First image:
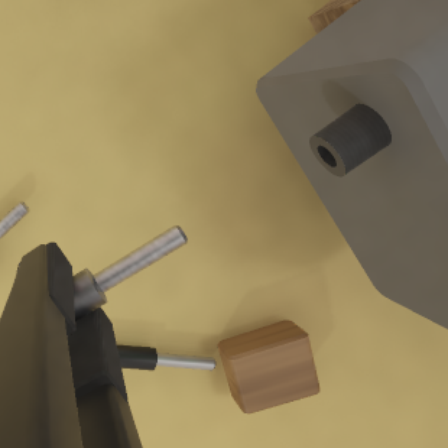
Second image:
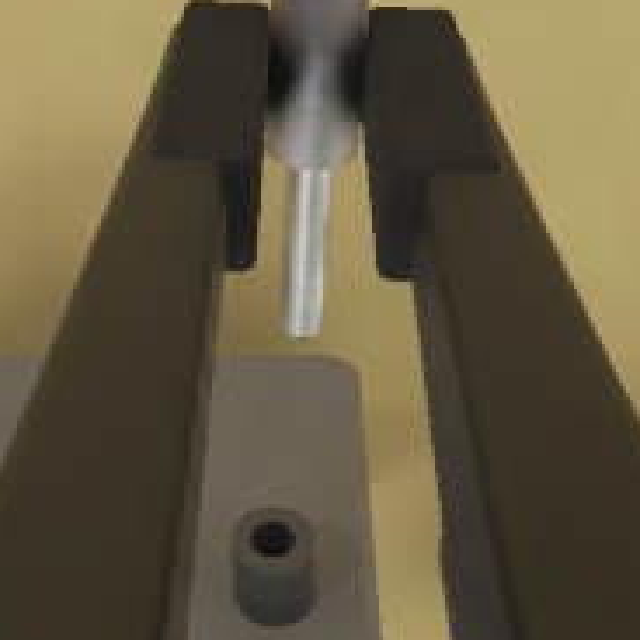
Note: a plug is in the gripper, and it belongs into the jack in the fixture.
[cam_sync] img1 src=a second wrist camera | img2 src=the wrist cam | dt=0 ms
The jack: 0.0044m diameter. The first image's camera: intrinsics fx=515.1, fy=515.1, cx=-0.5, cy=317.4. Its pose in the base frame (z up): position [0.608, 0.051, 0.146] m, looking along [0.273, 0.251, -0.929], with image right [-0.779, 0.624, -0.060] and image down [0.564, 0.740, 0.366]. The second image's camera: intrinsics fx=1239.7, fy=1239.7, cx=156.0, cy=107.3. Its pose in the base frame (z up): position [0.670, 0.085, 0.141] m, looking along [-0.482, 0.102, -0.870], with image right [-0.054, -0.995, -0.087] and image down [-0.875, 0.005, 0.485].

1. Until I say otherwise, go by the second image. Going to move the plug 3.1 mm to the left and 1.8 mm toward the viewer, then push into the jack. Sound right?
No. Swing the plug's rear end 4° to the left and 4° toward the viewer, pivoting on its tip. Then make that move, and push it straight in.
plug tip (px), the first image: [183, 232]
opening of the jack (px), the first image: [327, 156]
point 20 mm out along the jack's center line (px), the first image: [218, 232]
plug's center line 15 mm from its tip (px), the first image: [110, 276]
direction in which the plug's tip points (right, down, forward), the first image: [0.80, -0.50, -0.33]
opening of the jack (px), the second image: [273, 539]
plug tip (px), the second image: [300, 329]
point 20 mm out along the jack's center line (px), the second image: [267, 382]
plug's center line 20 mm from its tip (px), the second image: [312, 127]
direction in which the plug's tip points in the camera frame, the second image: [0.00, 0.91, 0.42]
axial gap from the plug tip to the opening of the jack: 24.5 mm
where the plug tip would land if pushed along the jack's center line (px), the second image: [304, 525]
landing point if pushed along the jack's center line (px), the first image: [312, 140]
